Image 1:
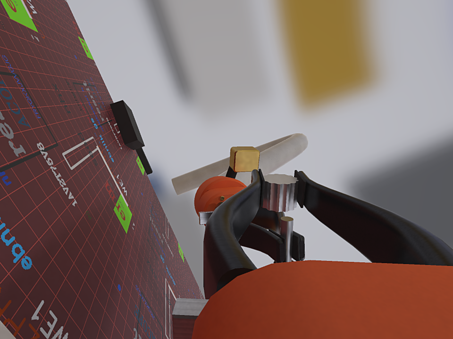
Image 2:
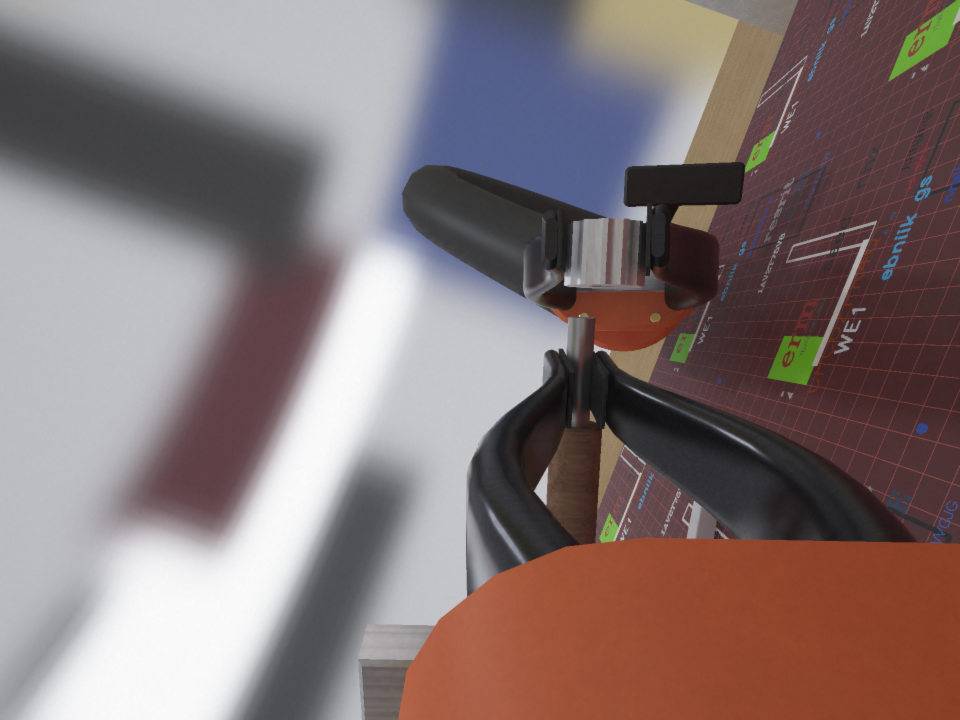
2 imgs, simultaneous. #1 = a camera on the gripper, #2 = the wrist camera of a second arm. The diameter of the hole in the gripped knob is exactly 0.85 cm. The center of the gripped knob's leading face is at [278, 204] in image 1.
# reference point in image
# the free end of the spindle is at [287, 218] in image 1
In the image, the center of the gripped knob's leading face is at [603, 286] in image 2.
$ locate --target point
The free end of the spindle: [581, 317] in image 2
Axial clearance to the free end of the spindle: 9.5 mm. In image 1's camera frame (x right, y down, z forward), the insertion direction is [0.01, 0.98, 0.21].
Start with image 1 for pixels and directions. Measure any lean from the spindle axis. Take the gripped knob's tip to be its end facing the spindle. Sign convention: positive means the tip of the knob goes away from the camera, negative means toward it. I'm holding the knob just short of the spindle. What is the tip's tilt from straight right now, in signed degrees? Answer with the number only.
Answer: 2
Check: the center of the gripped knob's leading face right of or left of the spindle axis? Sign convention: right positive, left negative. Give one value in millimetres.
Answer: -6
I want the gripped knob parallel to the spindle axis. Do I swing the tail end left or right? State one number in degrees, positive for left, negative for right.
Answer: 1
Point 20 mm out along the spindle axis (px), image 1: [288, 189]
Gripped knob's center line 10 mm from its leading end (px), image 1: [279, 190]
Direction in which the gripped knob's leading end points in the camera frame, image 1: [0.00, 0.97, 0.26]
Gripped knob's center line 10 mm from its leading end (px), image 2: [605, 252]
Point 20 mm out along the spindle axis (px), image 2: [585, 250]
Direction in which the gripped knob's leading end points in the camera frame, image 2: [-0.03, 1.00, 0.08]
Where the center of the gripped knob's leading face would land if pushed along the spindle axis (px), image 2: [601, 318]
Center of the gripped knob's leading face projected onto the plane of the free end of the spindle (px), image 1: [277, 218]
